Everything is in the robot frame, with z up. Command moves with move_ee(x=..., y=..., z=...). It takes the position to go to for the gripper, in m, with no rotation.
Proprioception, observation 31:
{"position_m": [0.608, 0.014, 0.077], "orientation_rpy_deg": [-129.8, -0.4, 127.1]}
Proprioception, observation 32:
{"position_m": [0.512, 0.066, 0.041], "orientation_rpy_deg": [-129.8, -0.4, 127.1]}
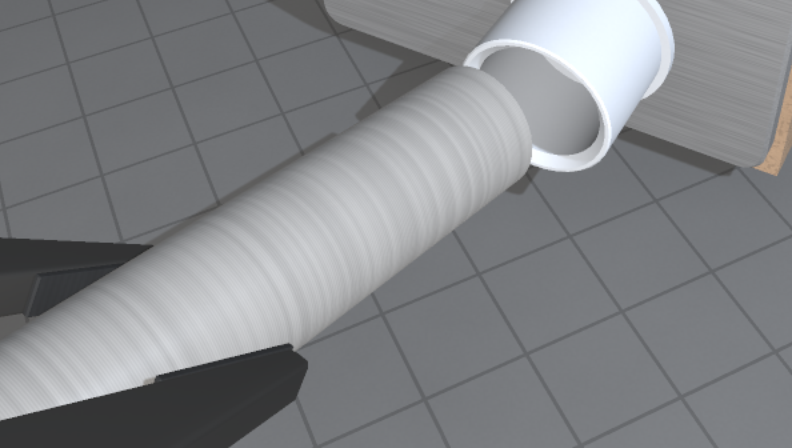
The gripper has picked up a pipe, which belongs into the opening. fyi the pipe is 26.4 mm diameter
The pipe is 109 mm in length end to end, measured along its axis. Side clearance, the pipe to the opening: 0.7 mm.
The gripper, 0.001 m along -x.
move_ee(x=0.511, y=0.066, z=0.041)
